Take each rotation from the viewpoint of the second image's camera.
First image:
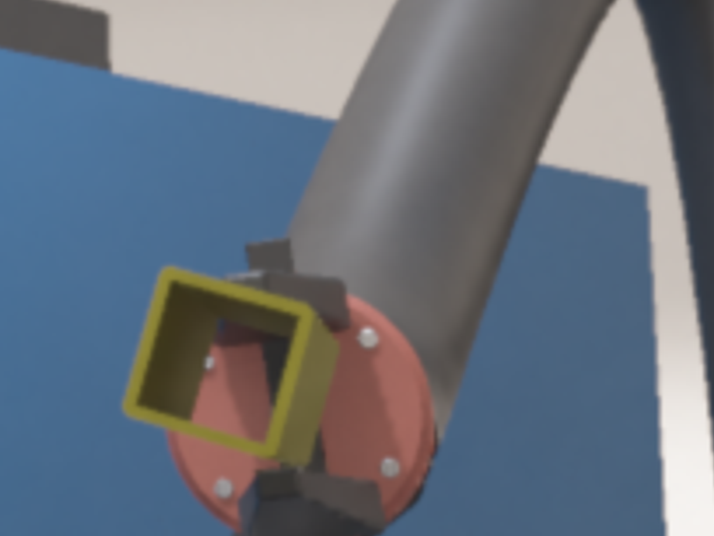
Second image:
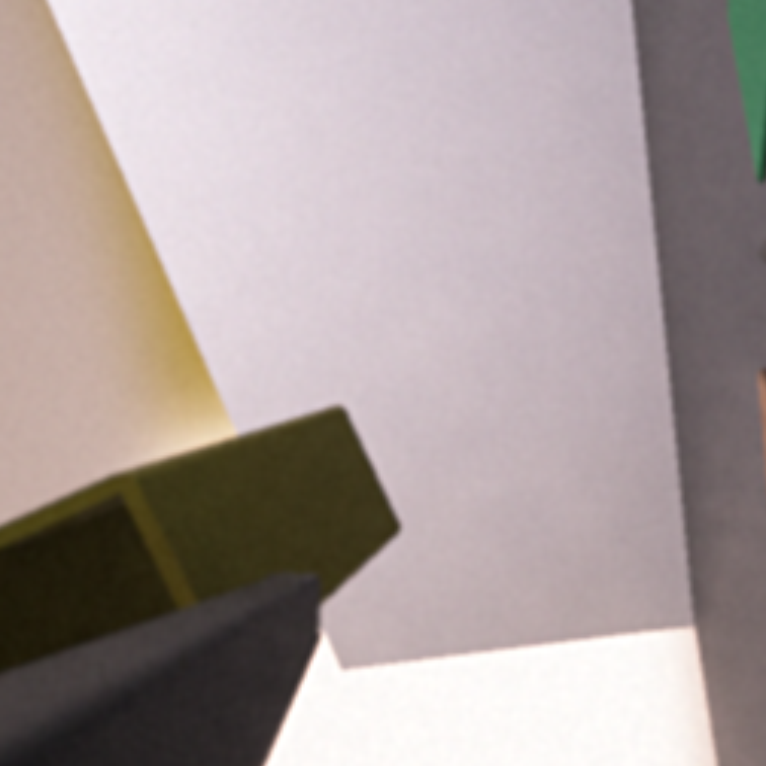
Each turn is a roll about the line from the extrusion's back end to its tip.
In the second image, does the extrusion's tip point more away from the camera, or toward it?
away
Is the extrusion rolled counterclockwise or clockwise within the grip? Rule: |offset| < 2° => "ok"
counterclockwise
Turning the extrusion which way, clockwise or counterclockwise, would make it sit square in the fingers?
clockwise
